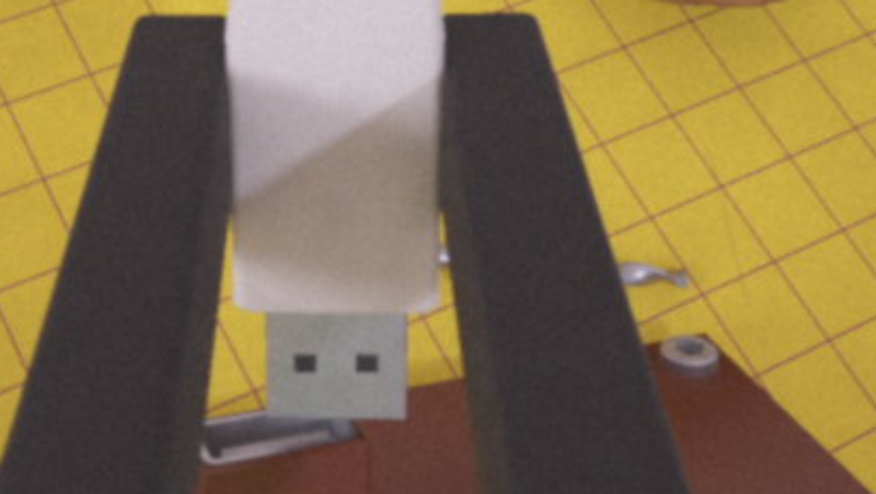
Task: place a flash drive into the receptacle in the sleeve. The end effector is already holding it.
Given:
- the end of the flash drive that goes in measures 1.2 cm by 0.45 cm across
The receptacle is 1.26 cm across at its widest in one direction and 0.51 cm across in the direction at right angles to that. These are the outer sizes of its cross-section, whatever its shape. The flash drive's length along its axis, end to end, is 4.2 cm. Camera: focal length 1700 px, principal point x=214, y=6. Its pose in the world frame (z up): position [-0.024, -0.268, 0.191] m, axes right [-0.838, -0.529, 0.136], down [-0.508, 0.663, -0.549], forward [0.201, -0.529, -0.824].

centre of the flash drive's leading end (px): x=336, y=405
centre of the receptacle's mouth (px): x=273, y=430
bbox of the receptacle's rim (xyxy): [195, 402, 351, 460]
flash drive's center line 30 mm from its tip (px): x=334, y=89
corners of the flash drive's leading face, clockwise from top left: x=268, y=390, x=404, y=391, x=406, y=421, x=266, y=419
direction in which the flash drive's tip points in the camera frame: [0.03, 0.94, 0.35]
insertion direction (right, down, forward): [0.03, 0.94, 0.35]
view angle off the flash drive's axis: 56°
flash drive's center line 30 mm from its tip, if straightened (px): x=334, y=89
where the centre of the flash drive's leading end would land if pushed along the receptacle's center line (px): x=336, y=420
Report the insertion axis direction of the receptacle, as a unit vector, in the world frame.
[-0.43, 0.42, -0.80]
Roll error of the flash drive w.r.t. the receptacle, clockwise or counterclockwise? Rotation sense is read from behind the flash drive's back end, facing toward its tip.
clockwise
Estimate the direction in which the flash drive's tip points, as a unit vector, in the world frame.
[-0.43, 0.42, -0.80]
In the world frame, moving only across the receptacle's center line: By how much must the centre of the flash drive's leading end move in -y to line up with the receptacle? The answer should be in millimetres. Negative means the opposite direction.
-4
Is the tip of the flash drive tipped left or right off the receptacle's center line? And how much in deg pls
0°
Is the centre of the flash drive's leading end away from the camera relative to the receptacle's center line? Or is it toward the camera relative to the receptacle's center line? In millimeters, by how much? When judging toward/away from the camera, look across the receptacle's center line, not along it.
away, 2 mm
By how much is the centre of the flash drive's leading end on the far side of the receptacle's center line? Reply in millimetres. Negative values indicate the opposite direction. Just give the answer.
2
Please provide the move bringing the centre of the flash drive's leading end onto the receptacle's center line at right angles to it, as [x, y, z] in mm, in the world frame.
[4.1, 4.0, -0.1]
